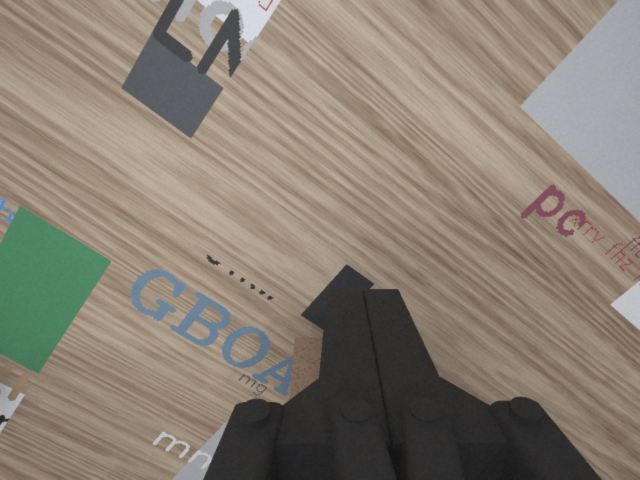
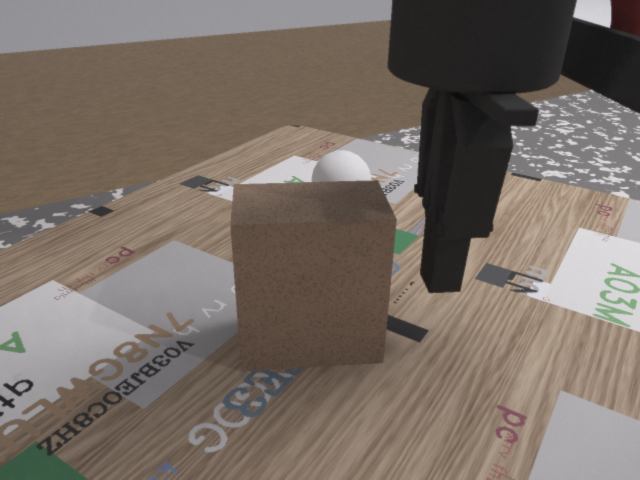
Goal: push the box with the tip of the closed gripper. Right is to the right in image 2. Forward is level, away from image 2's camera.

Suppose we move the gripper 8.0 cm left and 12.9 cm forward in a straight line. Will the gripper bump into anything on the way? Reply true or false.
true
